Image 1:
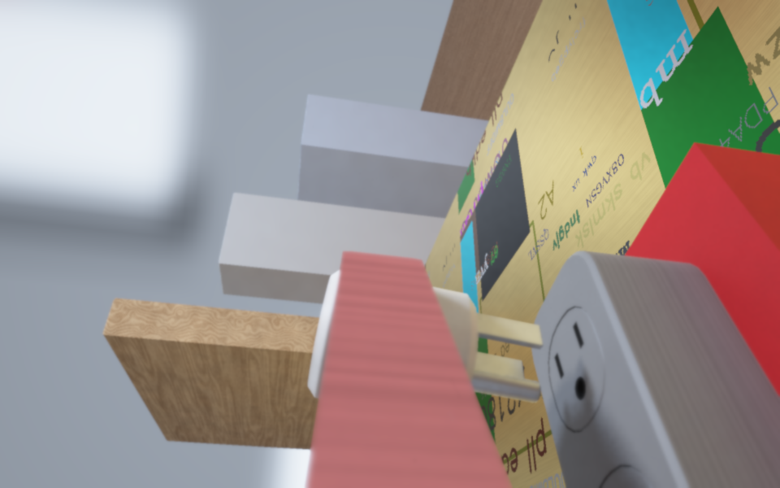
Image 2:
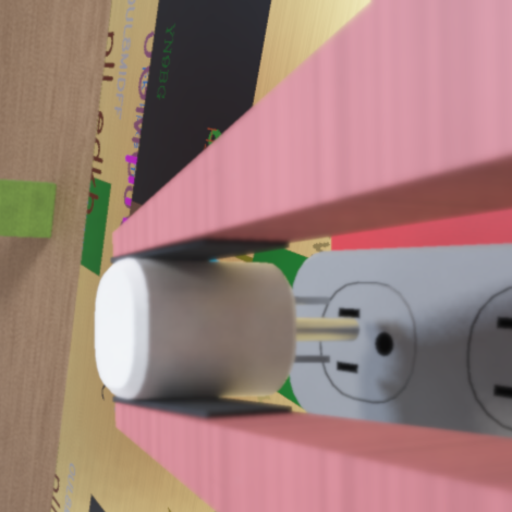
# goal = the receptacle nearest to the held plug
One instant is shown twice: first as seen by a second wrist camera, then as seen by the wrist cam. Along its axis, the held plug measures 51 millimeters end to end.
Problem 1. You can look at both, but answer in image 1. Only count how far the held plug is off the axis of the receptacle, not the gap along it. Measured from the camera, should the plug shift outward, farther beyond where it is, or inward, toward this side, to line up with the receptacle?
Outward
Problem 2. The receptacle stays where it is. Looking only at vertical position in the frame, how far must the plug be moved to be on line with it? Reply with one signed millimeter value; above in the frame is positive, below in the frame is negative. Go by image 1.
+1.8 mm
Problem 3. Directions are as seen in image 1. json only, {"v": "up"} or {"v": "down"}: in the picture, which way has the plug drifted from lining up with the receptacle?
{"v": "down"}
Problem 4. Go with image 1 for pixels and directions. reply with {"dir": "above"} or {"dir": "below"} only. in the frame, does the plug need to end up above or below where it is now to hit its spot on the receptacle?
{"dir": "above"}
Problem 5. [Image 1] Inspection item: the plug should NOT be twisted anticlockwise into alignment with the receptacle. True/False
True
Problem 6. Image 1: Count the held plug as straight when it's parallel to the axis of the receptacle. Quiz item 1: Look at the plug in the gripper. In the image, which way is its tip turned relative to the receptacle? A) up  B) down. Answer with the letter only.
B
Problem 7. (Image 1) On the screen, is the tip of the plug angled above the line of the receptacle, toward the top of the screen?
No
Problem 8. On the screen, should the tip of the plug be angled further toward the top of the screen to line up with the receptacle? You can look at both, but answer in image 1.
Yes
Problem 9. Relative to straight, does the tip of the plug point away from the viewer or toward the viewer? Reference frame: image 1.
toward
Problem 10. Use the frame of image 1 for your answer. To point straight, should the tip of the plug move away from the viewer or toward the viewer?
away
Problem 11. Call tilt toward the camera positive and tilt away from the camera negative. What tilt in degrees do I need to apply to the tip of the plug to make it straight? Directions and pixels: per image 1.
-4°
